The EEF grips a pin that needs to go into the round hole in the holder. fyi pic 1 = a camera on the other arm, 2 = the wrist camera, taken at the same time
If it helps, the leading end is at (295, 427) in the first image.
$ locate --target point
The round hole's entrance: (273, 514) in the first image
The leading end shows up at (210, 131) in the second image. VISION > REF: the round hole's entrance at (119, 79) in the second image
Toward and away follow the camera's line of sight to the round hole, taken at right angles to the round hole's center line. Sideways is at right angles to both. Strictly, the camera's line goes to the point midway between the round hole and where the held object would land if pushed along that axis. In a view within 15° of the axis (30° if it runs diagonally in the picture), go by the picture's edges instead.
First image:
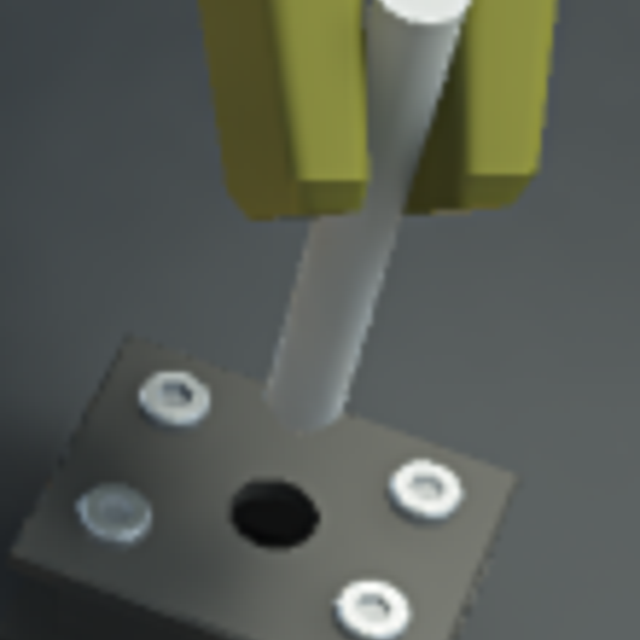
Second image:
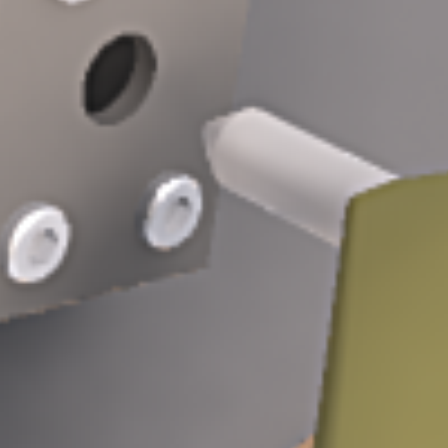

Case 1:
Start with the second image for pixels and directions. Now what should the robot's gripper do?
It's lined up and straight, so guide it straight in.
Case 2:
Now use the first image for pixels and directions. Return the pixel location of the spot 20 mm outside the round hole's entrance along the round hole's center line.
(325, 325)
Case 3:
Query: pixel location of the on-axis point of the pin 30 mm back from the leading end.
(387, 112)
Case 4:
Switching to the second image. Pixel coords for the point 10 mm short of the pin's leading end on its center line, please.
(319, 187)
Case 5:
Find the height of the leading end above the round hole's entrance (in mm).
9.3 mm
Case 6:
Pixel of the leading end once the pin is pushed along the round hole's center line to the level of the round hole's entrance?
(116, 81)
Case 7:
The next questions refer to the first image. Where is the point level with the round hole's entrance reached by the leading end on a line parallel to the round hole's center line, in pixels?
(272, 511)
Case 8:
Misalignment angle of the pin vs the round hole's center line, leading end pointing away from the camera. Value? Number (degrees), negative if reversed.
0
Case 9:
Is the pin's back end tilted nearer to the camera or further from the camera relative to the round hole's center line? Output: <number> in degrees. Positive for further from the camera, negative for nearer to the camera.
0
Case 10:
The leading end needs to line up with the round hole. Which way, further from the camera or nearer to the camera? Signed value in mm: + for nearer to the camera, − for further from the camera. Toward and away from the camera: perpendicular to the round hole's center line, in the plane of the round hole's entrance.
0.2
